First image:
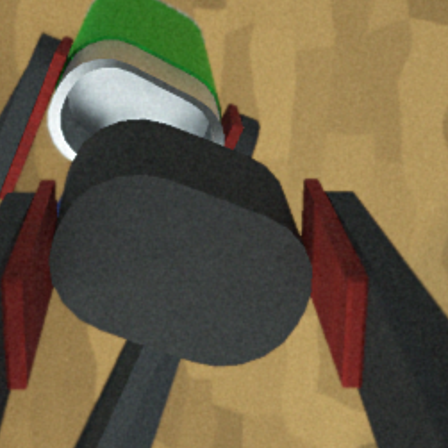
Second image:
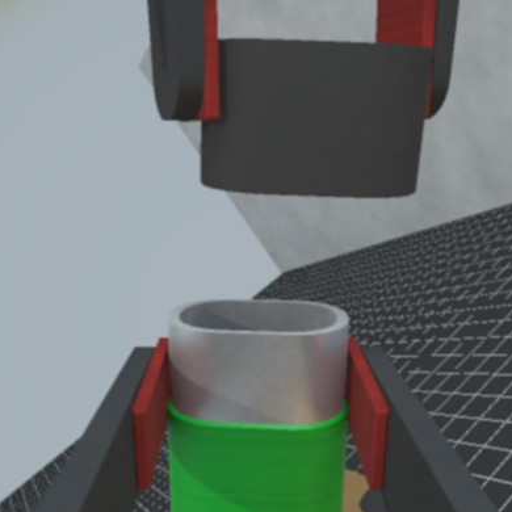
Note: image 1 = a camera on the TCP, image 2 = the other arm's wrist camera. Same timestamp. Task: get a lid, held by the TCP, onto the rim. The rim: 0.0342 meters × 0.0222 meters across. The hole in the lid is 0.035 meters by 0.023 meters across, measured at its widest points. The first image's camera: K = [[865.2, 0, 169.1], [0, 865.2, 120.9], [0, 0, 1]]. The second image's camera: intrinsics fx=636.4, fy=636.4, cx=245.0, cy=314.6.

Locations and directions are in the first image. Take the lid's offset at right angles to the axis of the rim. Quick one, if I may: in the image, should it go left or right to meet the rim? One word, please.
left

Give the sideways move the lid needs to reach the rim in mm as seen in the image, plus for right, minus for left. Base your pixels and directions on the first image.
-7.0 mm

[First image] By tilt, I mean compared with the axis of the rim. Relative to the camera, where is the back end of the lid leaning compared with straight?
Away from the camera

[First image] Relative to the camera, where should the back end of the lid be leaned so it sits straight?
Toward the camera

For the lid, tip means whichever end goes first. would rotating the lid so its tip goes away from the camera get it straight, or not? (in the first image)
yes

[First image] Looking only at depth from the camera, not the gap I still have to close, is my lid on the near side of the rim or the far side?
It's on the far side.

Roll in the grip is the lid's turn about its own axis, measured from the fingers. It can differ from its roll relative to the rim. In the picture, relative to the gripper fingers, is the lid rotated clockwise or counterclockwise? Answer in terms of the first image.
It's rotated clockwise.

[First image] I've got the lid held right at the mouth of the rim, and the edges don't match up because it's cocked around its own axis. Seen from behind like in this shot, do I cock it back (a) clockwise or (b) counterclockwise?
a

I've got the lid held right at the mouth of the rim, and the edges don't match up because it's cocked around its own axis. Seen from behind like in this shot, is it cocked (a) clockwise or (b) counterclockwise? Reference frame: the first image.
b

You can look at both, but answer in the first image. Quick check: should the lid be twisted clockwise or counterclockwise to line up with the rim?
clockwise
